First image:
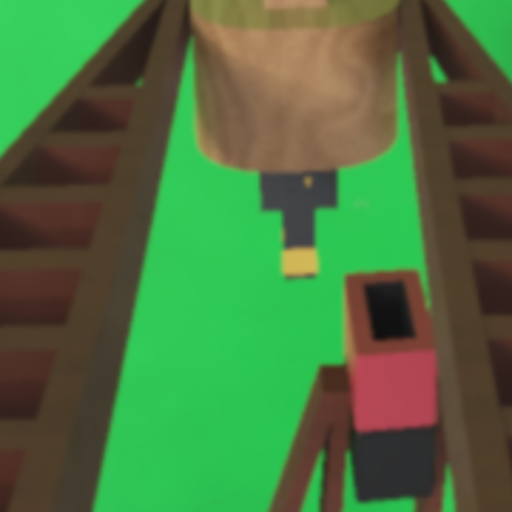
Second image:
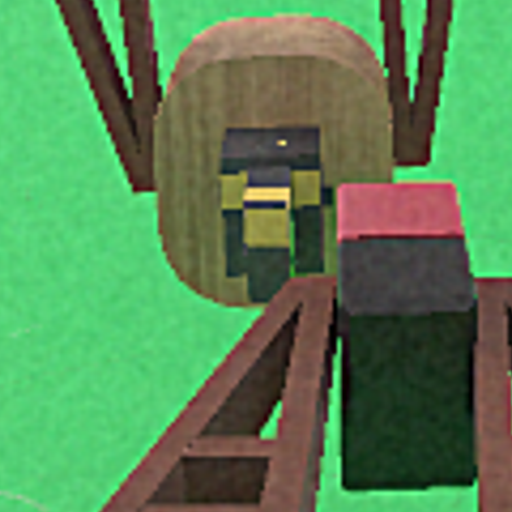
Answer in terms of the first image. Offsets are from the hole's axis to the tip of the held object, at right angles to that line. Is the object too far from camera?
Yes

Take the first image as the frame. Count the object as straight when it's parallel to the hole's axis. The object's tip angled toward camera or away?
toward

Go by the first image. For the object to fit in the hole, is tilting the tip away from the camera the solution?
Yes

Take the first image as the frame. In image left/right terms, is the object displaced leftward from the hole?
Yes
